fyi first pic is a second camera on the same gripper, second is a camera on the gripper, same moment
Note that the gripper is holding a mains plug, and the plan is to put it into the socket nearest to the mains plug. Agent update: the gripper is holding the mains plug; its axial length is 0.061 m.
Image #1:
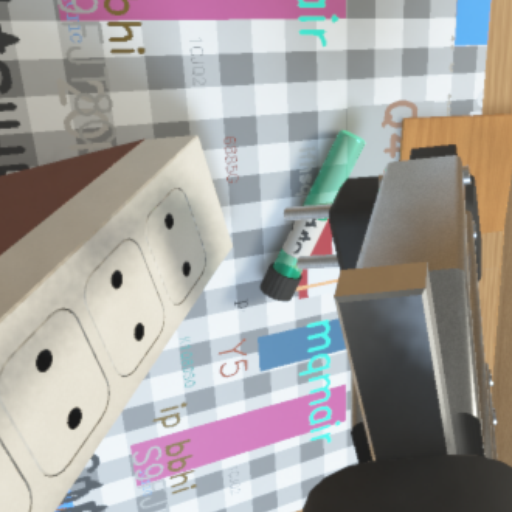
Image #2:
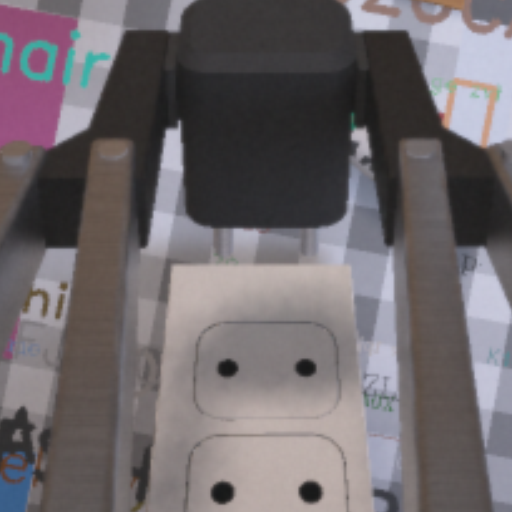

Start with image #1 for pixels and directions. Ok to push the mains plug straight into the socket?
Yes. It's lined up and straight, so push it straight in.
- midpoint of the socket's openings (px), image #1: [178, 245]
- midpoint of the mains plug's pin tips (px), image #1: [292, 238]
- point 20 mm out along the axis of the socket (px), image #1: [235, 241]
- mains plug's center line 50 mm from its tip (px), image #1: [443, 229]
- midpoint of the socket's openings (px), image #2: [266, 368]
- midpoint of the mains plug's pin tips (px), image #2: [266, 251]
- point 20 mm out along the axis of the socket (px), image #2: [266, 311]
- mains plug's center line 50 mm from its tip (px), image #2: [266, 68]
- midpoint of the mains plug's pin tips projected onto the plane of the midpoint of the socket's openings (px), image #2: [266, 369]
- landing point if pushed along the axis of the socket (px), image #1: [177, 246]

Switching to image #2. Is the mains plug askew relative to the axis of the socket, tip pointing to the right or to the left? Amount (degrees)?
0°
